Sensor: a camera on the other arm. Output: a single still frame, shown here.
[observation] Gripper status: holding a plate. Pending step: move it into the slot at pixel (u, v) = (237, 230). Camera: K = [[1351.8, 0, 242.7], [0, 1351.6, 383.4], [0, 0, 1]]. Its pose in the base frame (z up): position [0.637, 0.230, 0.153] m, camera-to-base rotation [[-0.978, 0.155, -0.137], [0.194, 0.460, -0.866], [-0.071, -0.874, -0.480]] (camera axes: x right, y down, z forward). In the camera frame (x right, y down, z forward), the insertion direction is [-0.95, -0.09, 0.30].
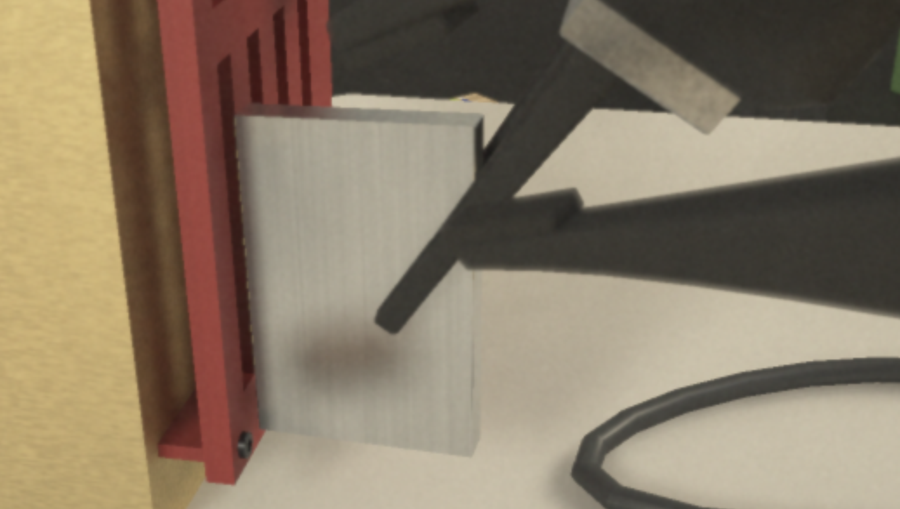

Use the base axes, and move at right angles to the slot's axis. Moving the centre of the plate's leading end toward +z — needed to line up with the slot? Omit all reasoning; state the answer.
yes
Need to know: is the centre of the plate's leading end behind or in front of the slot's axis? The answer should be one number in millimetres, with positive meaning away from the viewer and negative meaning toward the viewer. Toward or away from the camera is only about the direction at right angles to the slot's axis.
4
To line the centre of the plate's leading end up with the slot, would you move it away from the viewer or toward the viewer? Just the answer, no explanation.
toward
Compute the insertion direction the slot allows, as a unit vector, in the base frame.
[0.88, -0.48, 0.00]
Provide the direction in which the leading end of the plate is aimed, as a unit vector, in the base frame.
[0.84, -0.54, 0.00]
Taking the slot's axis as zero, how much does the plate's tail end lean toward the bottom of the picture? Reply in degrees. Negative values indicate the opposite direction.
1
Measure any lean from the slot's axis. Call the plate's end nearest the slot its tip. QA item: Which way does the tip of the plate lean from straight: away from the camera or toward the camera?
The tip leans 3° away from the camera.
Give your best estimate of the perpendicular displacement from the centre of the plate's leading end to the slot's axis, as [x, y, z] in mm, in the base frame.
[0.3, 0.6, 8.5]
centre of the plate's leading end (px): (253, 274)
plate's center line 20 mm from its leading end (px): (361, 284)
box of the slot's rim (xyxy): [216, 52, 254, 392]
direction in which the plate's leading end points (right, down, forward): [-0.93, -0.11, 0.35]
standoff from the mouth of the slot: 2 mm
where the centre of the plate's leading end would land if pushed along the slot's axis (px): (242, 273)
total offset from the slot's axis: 9 mm
